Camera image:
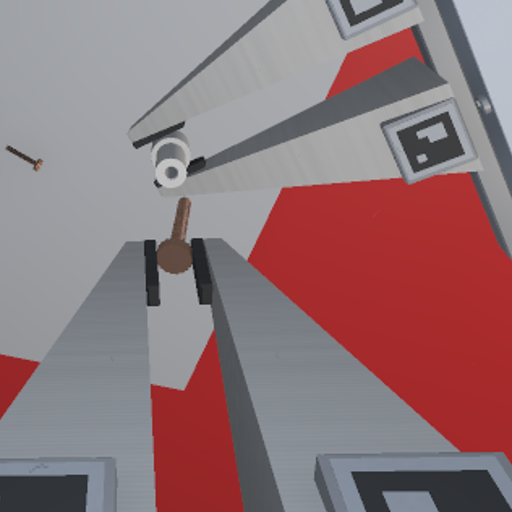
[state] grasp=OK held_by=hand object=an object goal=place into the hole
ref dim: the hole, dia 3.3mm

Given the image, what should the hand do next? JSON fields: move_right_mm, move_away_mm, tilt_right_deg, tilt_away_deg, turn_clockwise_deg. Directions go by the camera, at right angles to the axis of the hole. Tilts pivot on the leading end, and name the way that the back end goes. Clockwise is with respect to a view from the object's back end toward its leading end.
{"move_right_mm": -3.1, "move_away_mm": 1.4, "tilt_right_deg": 7, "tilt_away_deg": -9, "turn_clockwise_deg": 0}
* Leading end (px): (184, 202)
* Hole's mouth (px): (170, 173)
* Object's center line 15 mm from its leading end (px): (177, 240)
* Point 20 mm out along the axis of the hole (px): (171, 201)
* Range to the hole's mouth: 16.0 cm
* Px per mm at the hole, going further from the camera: 3.6
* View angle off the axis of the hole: 19°
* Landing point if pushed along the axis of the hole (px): (182, 167)
